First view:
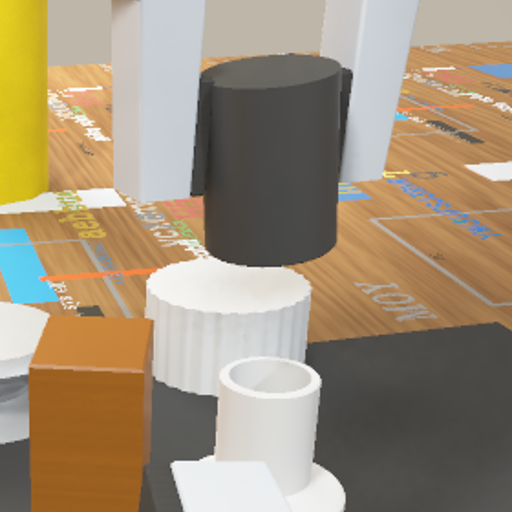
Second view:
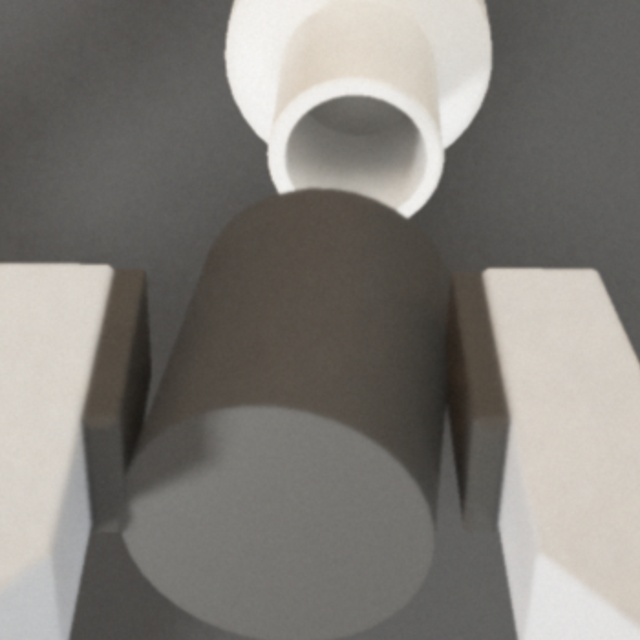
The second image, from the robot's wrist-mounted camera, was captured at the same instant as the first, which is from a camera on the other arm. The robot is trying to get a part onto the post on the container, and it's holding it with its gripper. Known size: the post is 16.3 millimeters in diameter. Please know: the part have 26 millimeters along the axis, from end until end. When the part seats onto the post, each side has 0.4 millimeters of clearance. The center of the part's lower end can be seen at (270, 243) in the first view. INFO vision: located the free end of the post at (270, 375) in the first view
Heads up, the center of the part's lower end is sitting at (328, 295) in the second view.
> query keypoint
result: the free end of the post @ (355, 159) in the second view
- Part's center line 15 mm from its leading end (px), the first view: (269, 148)
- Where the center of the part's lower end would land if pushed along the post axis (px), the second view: (335, 157)
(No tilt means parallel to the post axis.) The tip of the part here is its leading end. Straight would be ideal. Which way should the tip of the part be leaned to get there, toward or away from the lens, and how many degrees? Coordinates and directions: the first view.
Toward the lens, 3°
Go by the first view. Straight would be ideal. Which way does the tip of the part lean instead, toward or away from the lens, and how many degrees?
Away from the lens, 3°
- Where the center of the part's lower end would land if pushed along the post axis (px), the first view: (259, 377)
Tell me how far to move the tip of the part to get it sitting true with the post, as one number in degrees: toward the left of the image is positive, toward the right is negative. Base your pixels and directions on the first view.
4°
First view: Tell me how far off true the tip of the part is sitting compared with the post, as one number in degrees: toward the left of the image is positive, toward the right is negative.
-4°
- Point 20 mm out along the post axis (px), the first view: (279, 259)
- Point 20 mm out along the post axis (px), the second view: (352, 278)
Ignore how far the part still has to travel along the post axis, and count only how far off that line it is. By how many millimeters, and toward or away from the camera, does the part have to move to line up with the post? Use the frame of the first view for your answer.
1.0 mm away from the camera.
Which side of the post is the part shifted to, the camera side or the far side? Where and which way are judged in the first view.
The camera side, 1.0 mm.
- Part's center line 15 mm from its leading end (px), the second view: (301, 416)
